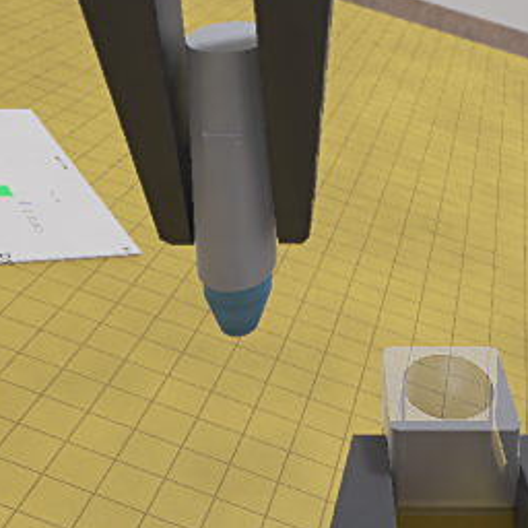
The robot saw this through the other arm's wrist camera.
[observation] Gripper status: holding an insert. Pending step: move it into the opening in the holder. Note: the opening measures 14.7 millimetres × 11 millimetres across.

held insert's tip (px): (239, 323)
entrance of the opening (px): (447, 385)
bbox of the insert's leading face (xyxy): [219, 310, 258, 337]
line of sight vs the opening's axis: 58.6 degrees
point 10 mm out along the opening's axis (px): (449, 310)
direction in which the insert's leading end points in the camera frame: [0.01, 0.96, 0.29]
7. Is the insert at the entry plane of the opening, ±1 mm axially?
yes
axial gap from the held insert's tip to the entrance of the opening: 0.2 mm
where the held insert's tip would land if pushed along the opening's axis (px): (239, 324)
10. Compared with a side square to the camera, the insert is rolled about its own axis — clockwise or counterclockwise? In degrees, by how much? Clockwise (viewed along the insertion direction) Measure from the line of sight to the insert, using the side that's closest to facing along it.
9.9 degrees clockwise
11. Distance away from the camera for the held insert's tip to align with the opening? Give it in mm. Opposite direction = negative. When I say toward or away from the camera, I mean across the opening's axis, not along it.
-15.3
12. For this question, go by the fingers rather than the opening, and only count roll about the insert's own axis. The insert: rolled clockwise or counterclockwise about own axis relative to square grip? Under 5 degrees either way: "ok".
ok
